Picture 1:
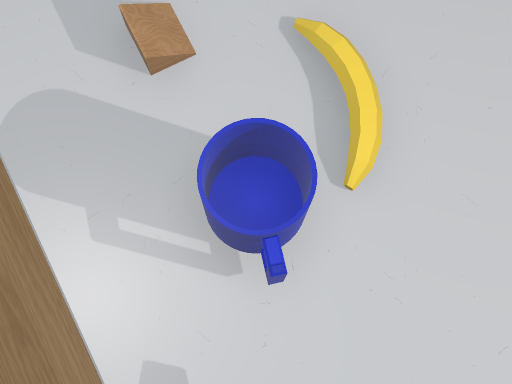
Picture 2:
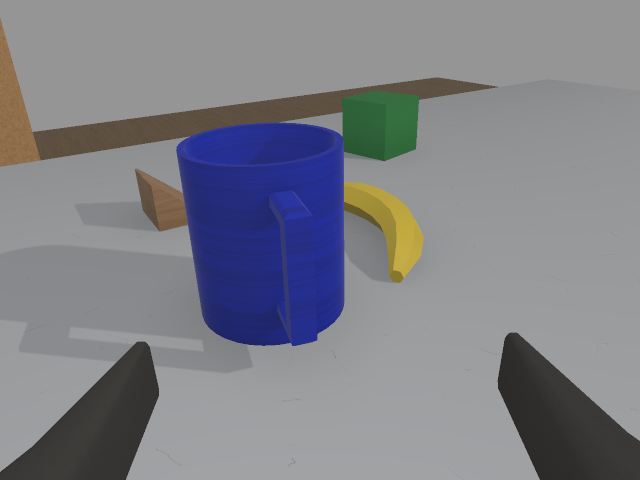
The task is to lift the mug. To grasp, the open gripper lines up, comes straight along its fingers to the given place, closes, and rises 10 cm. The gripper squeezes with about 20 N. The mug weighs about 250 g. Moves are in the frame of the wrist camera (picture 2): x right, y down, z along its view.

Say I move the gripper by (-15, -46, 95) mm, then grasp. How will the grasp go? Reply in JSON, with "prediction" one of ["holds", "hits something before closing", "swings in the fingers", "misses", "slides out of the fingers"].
{"prediction": "holds"}

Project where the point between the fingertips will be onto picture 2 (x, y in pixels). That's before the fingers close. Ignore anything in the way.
(289, 204)

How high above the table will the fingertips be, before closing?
80 mm

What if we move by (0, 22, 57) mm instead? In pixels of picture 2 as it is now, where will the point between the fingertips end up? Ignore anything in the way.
(324, 384)

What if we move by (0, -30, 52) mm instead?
(325, 240)

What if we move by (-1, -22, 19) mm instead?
(323, 268)

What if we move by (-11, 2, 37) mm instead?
(291, 340)

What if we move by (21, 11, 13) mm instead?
(403, 394)

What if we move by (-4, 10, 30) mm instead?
(311, 372)

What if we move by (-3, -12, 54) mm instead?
(317, 292)

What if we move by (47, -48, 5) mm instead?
(509, 172)
